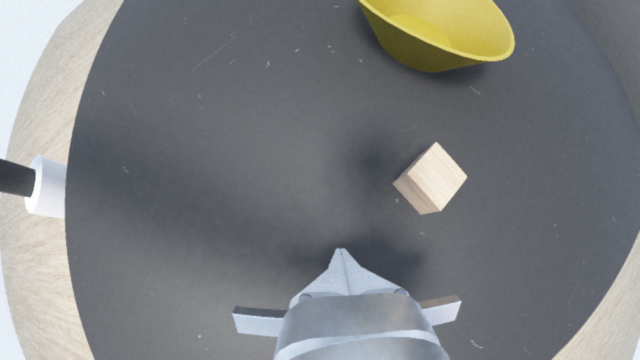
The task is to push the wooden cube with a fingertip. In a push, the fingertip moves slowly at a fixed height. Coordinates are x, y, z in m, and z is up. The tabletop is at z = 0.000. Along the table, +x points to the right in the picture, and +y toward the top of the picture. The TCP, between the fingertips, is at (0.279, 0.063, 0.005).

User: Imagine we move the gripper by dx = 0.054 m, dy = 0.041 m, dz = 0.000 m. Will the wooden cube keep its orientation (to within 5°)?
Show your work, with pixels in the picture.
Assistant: The push goes from (340, 253) to (417, 189).
In the picture, it goes mostly right.
The center of mass is at (428, 180). Projected to the push's height, it's at (422, 183).
The push's line passes through the center of mass.
Pushing right, through the center of mass, slides it with almost no turn.
Answer: Yes
